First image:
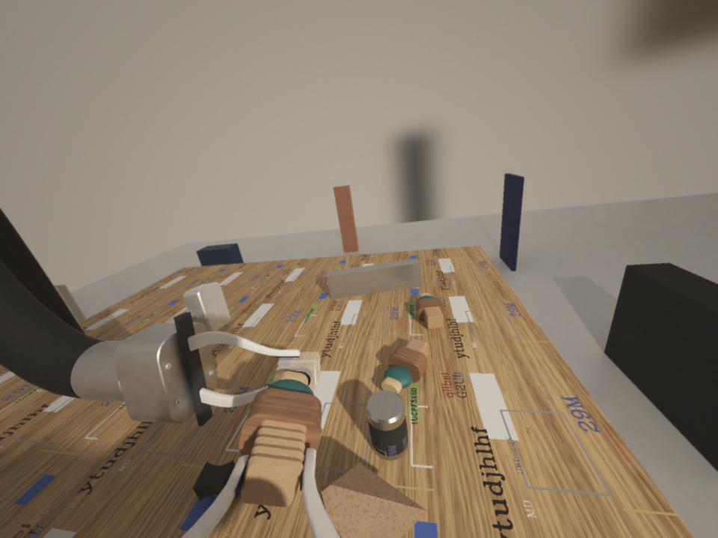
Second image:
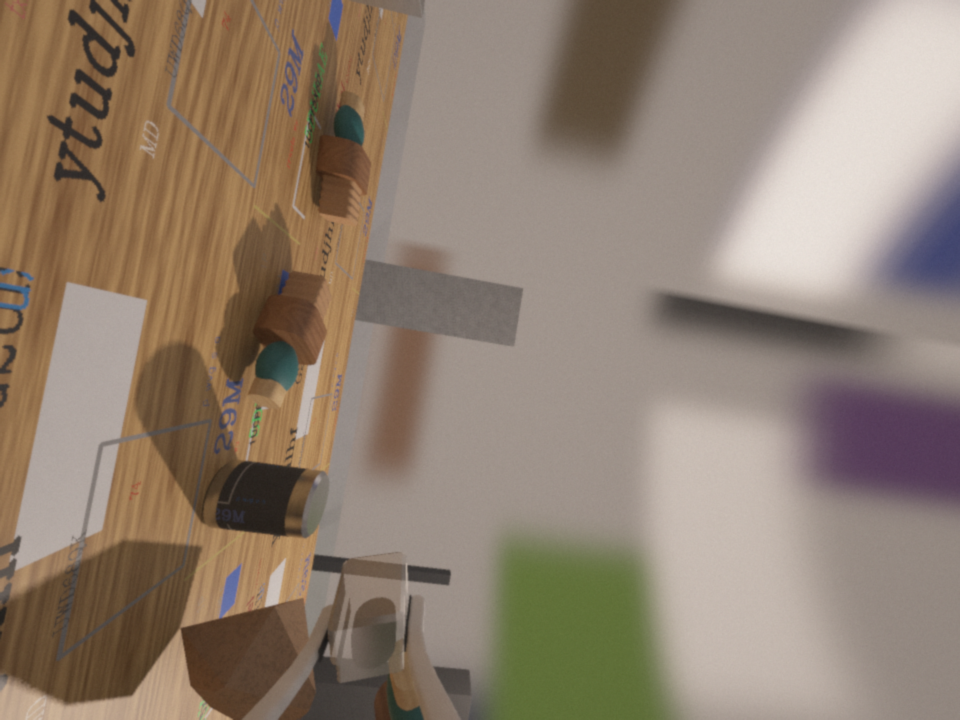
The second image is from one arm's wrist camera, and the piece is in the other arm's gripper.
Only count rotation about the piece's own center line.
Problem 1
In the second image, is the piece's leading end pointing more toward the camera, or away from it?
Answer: Toward
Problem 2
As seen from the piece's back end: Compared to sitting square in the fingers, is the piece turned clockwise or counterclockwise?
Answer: Clockwise
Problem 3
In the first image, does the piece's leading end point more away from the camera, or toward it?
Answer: Away
